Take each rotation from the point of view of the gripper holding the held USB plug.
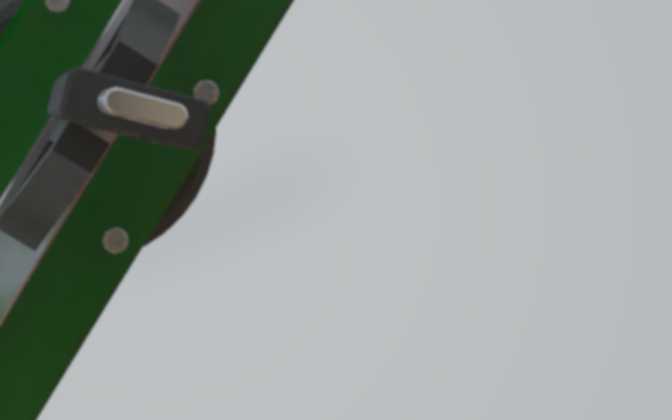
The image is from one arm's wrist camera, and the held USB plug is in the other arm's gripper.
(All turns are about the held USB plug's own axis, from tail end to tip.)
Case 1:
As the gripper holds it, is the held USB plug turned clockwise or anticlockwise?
Clockwise
